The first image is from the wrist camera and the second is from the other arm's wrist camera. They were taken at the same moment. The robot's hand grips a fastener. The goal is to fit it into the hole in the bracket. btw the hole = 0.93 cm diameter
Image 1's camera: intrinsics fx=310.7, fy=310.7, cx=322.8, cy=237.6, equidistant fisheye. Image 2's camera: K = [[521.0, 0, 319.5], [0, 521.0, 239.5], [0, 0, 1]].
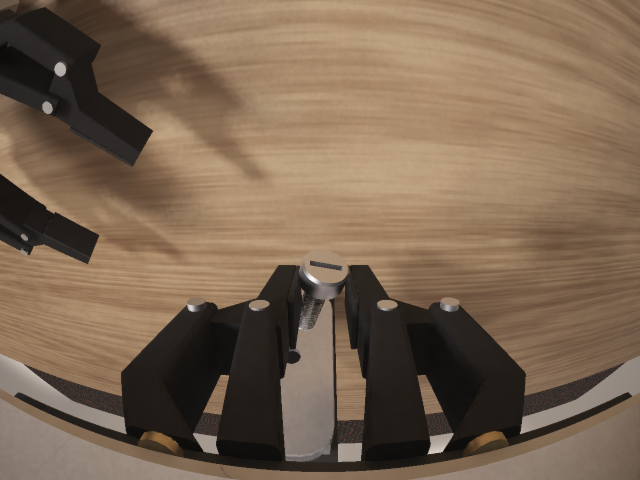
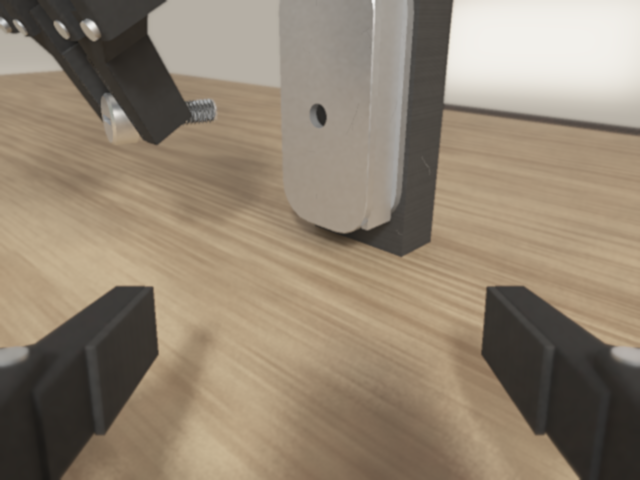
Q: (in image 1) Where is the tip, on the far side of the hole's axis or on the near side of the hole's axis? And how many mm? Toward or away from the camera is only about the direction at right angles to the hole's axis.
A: 7.1 mm to the near side
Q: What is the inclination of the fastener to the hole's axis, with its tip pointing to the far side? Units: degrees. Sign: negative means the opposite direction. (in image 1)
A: +2.8
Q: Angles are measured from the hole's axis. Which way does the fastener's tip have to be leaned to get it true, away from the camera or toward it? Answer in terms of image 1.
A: Toward
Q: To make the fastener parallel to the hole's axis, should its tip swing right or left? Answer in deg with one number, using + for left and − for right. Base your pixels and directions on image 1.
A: -13.8
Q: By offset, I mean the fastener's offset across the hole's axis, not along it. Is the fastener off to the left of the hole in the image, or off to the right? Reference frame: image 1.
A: It's off to the right.
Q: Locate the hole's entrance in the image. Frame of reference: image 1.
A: [291, 355]
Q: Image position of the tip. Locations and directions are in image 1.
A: [304, 322]
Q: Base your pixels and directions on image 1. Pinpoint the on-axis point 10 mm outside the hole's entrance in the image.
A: [290, 346]
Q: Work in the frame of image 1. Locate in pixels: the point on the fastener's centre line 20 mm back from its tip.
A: [316, 291]
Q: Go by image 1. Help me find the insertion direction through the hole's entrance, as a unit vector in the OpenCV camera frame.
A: [0.00, 0.75, 0.67]
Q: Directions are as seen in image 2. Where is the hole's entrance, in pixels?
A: [318, 115]
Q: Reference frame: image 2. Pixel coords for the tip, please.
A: [212, 110]
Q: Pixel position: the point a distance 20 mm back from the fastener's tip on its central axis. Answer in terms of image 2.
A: [151, 115]
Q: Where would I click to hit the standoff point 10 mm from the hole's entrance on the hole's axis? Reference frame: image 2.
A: [298, 119]
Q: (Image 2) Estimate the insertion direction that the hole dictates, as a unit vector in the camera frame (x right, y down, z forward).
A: [0.69, -0.29, 0.66]
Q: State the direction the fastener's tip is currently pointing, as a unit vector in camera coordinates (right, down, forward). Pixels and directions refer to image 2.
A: [0.85, -0.20, 0.49]
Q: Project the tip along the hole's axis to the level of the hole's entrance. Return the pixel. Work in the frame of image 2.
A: [301, 97]
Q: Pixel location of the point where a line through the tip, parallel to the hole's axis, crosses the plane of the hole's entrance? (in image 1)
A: [308, 366]
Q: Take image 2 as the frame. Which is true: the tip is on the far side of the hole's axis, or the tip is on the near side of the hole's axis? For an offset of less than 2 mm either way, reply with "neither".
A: far side
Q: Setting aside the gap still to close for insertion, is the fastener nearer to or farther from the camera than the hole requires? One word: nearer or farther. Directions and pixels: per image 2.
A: farther
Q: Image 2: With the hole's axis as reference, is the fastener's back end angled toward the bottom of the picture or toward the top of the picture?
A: up
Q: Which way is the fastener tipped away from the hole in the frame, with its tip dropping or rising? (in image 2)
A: dropping
